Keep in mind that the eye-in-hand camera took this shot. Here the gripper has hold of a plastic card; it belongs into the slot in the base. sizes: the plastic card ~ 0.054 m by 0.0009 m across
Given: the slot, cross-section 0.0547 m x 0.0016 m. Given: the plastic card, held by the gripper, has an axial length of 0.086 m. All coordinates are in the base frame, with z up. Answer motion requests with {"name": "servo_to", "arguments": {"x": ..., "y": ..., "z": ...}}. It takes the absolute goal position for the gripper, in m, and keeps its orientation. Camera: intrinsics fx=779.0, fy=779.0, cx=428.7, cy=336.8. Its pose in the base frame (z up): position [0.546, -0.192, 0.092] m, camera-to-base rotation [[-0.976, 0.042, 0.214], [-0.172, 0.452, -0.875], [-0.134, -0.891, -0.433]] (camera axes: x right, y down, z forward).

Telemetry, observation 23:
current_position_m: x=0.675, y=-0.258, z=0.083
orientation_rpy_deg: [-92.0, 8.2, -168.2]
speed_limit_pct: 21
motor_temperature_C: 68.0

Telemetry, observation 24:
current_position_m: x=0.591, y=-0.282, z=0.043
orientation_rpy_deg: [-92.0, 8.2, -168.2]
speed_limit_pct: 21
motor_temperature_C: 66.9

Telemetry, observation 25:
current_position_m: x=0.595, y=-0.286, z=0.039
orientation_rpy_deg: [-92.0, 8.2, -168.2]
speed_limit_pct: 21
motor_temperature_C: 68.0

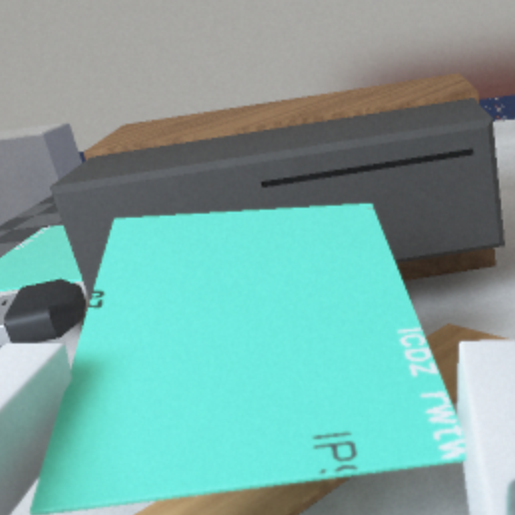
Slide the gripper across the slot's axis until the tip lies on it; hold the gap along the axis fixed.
{"name": "servo_to", "arguments": {"x": 0.569, "y": -0.293, "z": 0.037}}
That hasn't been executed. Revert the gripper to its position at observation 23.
{"name": "servo_to", "arguments": {"x": 0.675, "y": -0.258, "z": 0.083}}
